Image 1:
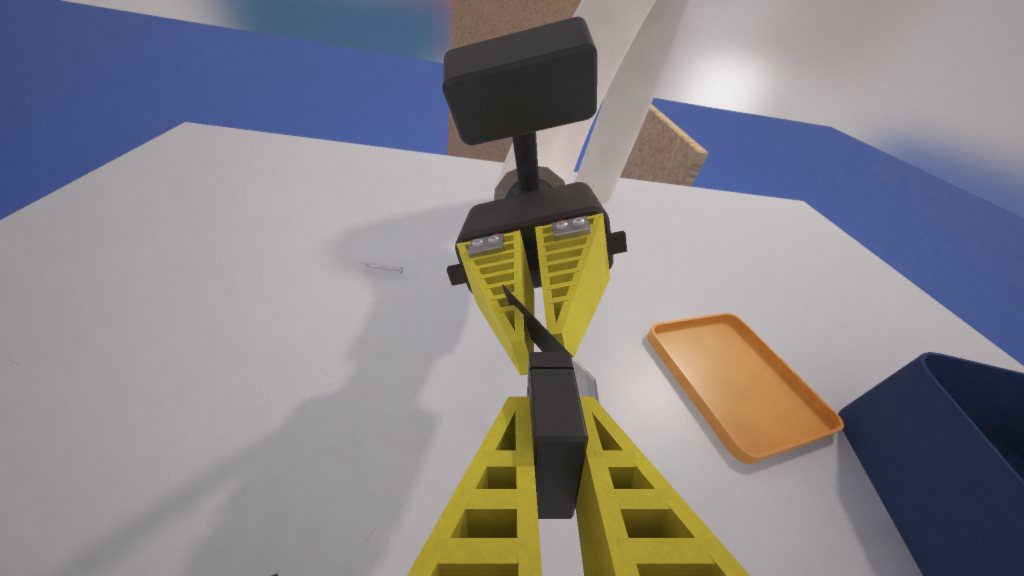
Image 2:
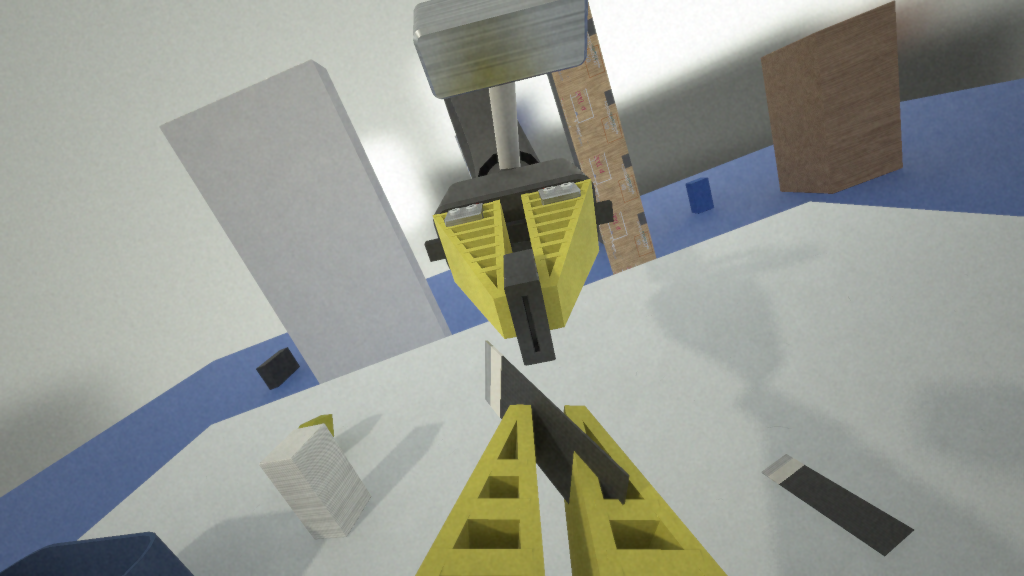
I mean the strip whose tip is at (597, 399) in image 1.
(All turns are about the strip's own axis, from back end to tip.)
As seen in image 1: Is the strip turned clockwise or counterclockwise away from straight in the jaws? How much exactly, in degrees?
0°
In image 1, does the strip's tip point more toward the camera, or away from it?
toward
